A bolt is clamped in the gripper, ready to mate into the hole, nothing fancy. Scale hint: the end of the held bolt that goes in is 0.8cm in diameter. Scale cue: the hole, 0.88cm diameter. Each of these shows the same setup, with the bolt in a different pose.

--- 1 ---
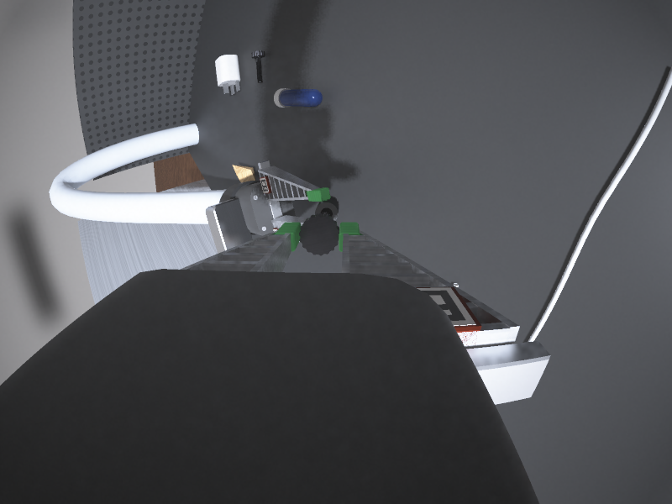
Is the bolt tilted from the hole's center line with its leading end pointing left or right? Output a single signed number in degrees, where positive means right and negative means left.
-1
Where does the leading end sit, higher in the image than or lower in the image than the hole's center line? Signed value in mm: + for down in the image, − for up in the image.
-3.5
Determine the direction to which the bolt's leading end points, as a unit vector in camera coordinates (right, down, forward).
[0.02, -0.29, 0.96]

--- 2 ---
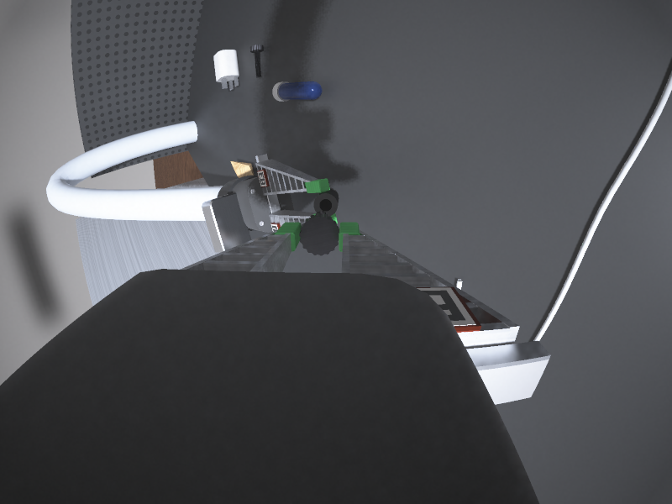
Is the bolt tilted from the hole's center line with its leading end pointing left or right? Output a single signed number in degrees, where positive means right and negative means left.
-4
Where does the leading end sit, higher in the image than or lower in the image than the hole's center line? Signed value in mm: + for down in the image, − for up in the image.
+3.2
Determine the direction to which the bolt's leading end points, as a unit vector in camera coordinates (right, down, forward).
[-0.03, -0.31, 0.95]

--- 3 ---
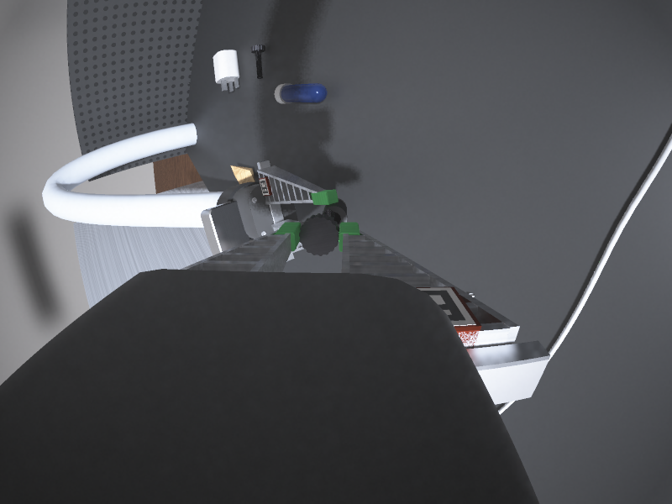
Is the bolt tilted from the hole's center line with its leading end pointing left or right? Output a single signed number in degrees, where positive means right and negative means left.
+2
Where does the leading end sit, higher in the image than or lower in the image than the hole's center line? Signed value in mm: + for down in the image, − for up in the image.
-3.6
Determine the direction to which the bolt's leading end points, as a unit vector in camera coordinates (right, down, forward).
[0.08, -0.33, 0.94]

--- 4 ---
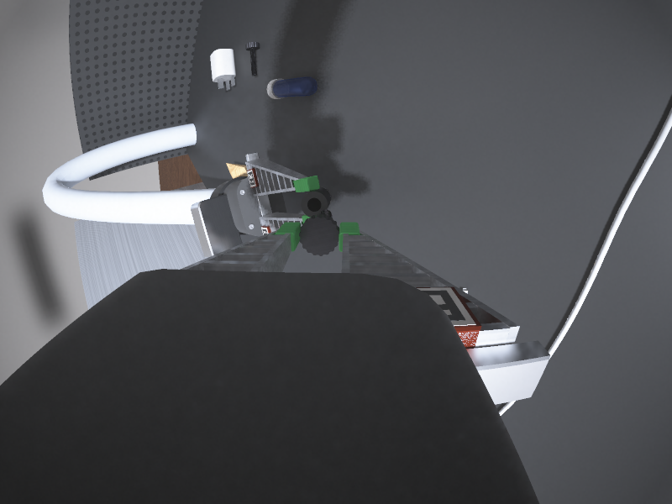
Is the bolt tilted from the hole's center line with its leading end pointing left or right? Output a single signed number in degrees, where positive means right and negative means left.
-1
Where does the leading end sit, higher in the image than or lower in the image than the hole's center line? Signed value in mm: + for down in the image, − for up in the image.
+6.5
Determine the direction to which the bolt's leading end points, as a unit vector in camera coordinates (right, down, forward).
[0.03, -0.33, 0.94]

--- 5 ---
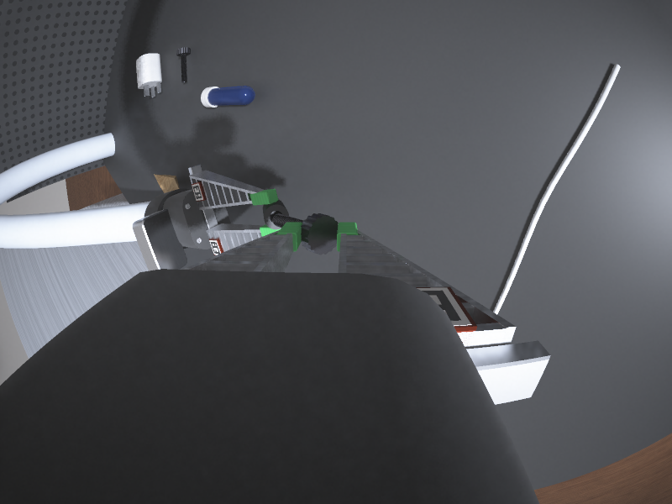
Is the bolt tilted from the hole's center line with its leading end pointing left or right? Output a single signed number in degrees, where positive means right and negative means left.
-23
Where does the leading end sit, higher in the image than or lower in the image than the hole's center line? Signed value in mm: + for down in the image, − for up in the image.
-1.8
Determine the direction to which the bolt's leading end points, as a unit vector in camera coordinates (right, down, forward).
[-0.62, -0.24, 0.74]
